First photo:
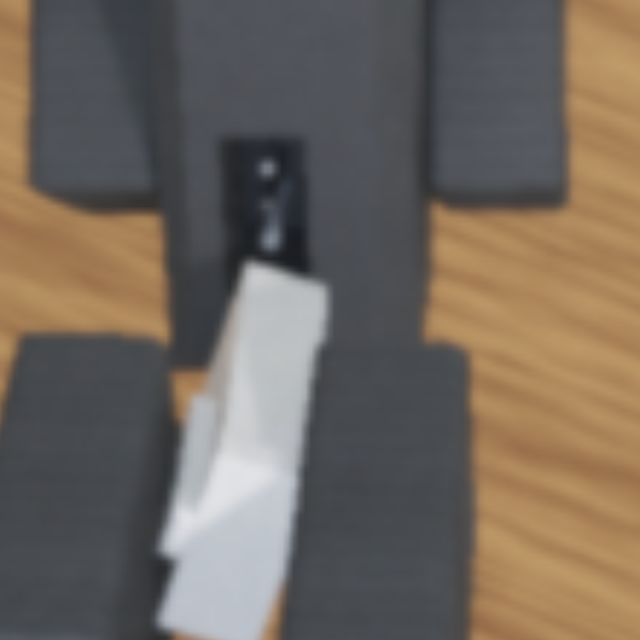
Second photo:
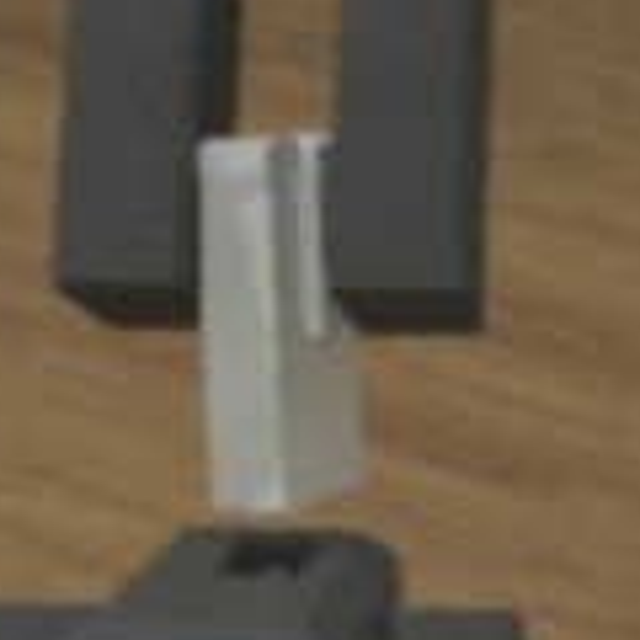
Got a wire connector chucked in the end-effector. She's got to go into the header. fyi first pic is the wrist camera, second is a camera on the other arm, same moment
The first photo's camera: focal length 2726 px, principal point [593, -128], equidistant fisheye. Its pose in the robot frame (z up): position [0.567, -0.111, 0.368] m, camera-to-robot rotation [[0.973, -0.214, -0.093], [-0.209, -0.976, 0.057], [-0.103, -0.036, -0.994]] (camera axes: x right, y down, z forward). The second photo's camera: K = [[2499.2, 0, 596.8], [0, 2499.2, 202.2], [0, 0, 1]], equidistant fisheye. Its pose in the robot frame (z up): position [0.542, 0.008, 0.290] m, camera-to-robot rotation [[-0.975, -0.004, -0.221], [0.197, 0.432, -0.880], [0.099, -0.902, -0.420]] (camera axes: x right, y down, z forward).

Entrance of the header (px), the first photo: [265, 216]
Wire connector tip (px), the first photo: [262, 343]
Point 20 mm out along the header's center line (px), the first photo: [220, 384]
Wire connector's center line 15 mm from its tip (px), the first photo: [246, 476]
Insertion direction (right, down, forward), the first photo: [0.01, -0.34, 0.94]
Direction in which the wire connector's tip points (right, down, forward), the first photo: [-0.04, -0.35, 0.94]
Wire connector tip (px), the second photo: [289, 501]
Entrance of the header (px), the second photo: [267, 558]
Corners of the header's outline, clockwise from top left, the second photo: [239, 540], [323, 543], [298, 576], [208, 573]
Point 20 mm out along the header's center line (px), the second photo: [268, 227]
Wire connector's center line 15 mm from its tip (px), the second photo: [276, 265]
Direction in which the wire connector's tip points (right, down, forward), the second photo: [0.04, 1.00, 0.04]
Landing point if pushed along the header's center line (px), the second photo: [289, 535]
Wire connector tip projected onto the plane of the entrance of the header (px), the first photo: [266, 326]
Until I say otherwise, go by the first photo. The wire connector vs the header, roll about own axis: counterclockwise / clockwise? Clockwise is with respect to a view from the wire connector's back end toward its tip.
Clockwise
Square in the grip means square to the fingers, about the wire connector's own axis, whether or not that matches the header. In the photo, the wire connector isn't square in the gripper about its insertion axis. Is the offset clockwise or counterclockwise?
Clockwise
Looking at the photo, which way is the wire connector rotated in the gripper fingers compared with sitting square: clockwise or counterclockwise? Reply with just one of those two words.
clockwise
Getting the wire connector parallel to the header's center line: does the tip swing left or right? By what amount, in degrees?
3 degrees right
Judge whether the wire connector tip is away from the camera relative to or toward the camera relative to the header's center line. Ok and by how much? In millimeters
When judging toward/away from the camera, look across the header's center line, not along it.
7.5 mm away
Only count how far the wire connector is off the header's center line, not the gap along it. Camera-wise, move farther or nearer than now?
Nearer
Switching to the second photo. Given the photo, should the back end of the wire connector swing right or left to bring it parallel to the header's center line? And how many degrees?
3 degrees right
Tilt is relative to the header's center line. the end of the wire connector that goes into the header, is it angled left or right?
right
